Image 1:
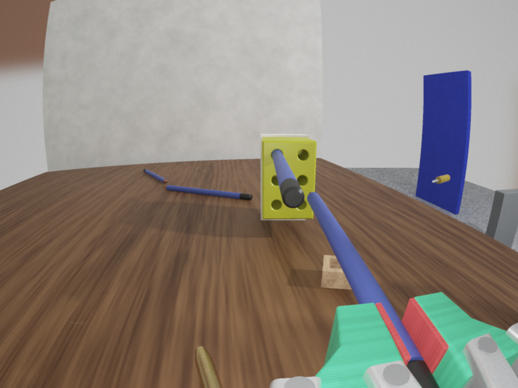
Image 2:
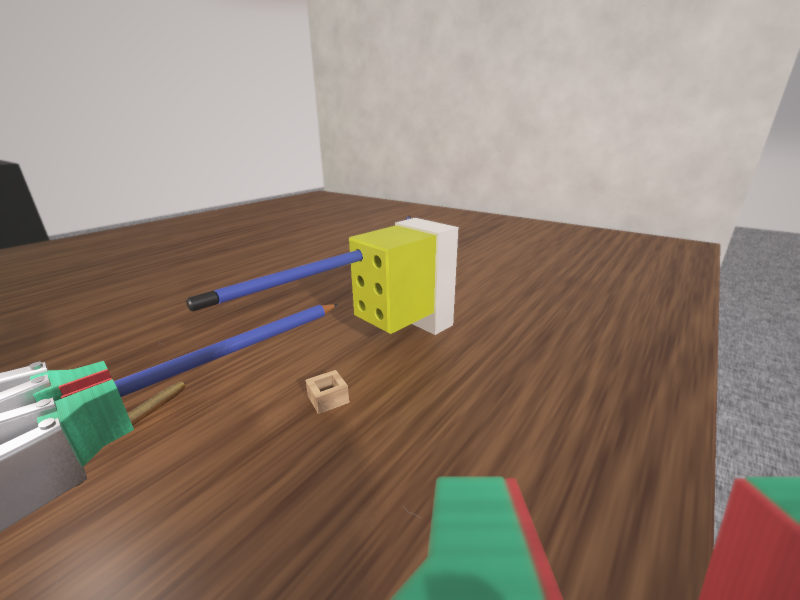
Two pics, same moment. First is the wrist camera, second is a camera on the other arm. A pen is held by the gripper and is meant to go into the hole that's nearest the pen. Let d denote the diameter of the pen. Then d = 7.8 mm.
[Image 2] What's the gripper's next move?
It's lined up and straight, so push it straight in.
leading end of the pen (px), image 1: (309, 192)
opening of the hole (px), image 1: (302, 180)
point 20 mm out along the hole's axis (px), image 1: (306, 187)
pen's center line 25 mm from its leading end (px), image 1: (317, 204)
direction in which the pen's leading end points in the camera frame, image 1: [0.00, -0.28, 0.96]
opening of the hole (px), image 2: (377, 289)
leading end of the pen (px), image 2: (337, 304)
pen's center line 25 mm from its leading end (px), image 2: (303, 317)
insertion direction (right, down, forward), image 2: [0.72, -0.30, 0.63]
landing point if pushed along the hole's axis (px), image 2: (377, 289)
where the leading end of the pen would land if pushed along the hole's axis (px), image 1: (302, 180)
